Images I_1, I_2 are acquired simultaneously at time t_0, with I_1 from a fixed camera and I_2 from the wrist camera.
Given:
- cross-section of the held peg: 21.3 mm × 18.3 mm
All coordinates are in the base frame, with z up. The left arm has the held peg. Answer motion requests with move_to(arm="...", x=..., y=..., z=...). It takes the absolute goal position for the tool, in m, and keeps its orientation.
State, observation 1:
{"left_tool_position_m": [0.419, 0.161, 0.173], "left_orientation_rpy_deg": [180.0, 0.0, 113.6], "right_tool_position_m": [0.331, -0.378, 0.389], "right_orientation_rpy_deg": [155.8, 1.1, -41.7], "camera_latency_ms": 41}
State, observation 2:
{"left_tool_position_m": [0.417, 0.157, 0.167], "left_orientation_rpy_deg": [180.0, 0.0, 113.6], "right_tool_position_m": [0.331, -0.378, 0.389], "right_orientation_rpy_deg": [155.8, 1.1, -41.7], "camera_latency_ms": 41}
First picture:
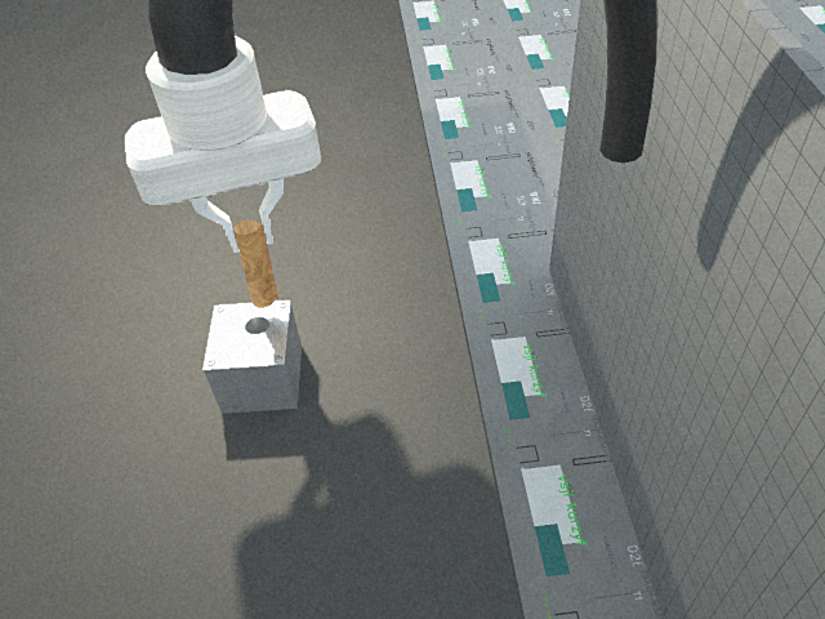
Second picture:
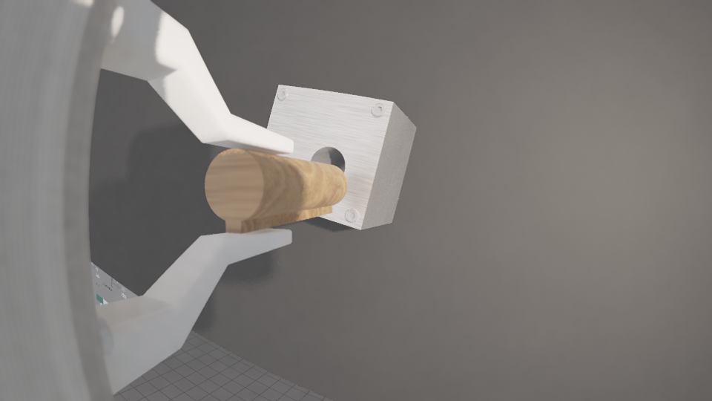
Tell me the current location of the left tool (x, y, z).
[0.417, 0.157, 0.167]
